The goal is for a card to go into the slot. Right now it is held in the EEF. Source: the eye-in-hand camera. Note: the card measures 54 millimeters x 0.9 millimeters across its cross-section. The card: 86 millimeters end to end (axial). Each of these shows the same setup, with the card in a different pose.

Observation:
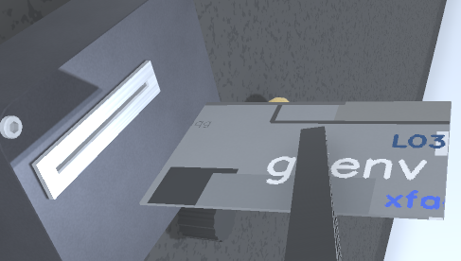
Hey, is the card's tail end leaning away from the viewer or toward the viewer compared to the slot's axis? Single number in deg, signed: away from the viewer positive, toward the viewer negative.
3
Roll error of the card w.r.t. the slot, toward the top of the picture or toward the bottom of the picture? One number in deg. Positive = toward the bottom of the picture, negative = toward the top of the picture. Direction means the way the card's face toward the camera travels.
1

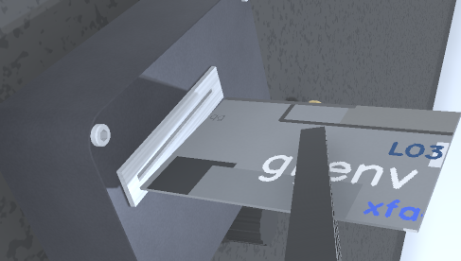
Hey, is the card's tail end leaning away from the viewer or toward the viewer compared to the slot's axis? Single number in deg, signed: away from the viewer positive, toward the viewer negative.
-5
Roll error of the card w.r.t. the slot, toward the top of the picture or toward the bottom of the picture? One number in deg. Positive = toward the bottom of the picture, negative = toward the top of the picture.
0

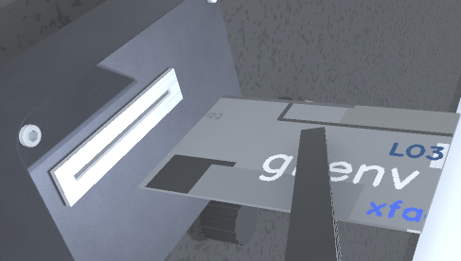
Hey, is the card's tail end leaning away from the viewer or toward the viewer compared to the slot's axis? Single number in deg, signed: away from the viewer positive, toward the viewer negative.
0
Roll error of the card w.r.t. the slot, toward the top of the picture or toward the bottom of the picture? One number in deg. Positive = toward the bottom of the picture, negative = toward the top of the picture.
0

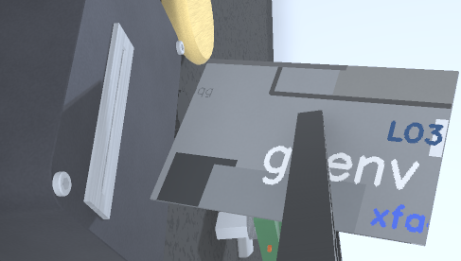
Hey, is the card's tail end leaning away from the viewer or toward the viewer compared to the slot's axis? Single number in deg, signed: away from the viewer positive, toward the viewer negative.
-19
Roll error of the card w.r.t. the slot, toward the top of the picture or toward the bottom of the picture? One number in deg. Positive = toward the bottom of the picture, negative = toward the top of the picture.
0

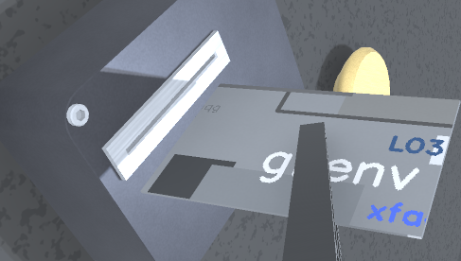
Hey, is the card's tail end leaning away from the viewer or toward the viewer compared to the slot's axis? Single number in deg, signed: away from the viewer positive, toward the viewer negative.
6
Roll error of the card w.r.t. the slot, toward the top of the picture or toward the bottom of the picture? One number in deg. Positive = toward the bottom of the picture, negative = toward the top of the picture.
0

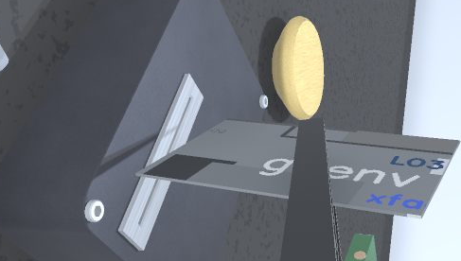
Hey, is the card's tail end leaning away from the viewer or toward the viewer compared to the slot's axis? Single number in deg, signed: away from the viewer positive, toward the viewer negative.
-4
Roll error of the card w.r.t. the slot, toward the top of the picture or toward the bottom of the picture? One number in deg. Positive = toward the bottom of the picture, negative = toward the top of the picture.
-33

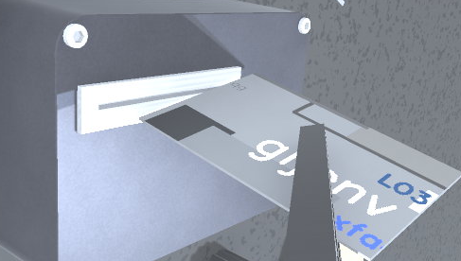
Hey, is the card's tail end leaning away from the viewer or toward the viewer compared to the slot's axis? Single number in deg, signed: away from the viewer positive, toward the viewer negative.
3
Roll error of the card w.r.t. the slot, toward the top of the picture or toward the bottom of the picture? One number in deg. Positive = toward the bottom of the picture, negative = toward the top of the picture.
10

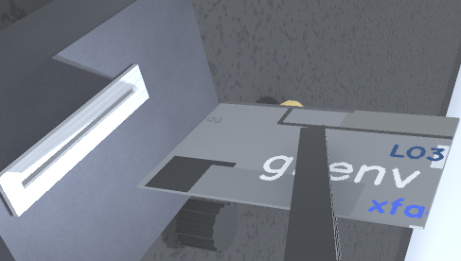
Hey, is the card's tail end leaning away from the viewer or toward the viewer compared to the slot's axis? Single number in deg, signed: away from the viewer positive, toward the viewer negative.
0
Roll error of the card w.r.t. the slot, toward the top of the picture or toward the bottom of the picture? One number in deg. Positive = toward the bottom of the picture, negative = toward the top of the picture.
-3
